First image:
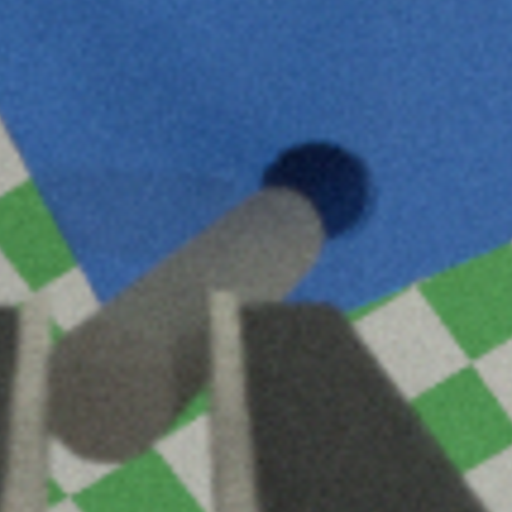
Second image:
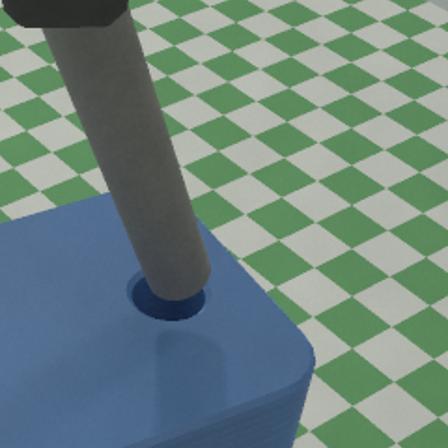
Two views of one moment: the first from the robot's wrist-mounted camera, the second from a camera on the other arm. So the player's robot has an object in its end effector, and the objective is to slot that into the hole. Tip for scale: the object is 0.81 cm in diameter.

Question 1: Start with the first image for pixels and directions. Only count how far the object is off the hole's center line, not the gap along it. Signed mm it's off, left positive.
4 mm
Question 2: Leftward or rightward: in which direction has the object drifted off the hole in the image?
Leftward
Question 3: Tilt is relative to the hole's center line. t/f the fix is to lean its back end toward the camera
false
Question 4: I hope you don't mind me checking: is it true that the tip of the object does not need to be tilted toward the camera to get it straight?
No
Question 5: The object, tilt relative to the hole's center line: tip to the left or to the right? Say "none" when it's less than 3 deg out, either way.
right
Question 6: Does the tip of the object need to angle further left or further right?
Further left
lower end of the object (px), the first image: (275, 235)
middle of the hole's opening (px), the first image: (313, 197)
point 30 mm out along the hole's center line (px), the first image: (348, 378)
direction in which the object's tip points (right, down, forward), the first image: [0.21, 0.04, 0.98]
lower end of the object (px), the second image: (178, 272)
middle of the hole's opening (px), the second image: (168, 291)
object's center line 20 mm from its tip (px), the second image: (141, 171)
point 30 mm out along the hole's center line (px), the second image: (193, 87)
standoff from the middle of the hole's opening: 7 mm
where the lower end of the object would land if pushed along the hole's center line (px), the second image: (173, 311)
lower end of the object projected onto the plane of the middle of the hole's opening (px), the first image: (270, 201)
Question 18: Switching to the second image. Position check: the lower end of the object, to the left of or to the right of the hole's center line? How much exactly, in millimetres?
1 mm right
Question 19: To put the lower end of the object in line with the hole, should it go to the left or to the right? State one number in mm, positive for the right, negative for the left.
-1
